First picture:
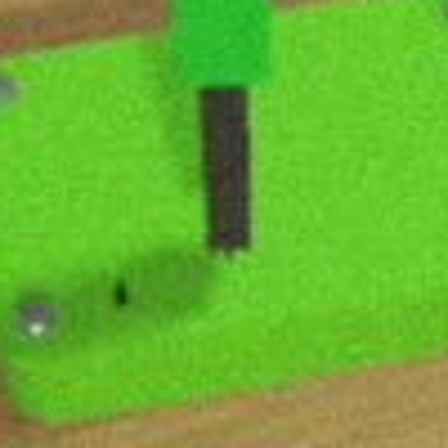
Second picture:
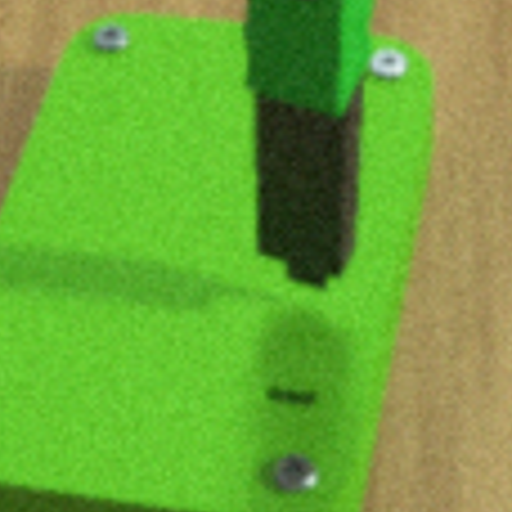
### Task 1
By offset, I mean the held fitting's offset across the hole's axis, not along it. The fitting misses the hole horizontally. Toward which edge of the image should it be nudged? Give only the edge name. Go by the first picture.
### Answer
left

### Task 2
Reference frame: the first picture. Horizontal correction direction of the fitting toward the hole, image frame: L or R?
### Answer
L

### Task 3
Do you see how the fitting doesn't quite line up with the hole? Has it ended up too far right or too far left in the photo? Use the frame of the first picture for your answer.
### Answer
It's ended up too far right.

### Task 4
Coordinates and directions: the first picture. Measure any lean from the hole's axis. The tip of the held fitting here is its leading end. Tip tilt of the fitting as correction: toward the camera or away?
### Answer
As correction, the tip should be tilted 3.5° toward the camera.

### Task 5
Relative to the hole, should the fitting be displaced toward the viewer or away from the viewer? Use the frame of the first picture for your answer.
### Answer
Toward the viewer

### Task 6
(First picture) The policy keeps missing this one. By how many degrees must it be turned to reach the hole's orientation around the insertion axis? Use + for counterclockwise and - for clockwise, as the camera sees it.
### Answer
10.2°
